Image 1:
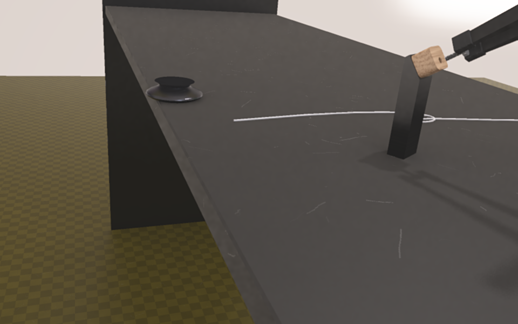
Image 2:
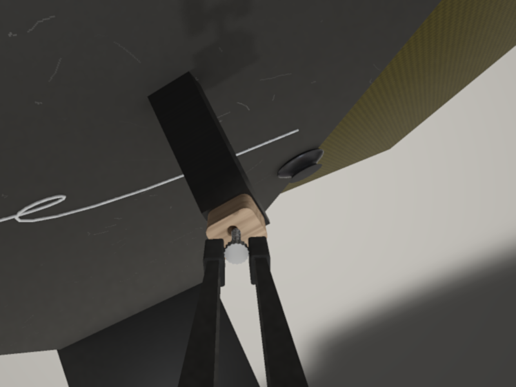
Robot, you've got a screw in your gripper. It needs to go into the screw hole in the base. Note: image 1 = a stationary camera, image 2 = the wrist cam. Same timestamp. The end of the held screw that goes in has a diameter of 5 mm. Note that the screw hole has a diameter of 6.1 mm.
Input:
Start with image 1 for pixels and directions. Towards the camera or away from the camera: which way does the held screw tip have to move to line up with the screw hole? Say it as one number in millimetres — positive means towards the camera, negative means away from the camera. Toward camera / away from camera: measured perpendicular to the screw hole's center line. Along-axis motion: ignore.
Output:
-2.9
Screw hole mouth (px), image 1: (440, 60)
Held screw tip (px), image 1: (445, 59)
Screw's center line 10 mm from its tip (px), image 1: (455, 54)
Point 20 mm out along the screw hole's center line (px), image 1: (459, 51)
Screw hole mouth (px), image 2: (232, 230)
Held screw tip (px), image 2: (236, 232)
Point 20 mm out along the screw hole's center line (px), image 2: (233, 249)
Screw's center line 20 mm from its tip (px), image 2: (236, 252)
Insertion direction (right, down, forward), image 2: [-0.08, -0.38, 0.92]
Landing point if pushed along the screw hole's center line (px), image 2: (235, 226)
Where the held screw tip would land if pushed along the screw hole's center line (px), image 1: (439, 61)

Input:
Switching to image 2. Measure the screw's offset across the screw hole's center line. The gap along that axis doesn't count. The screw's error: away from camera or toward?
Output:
Toward the camera.

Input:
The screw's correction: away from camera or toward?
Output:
Away from the camera.
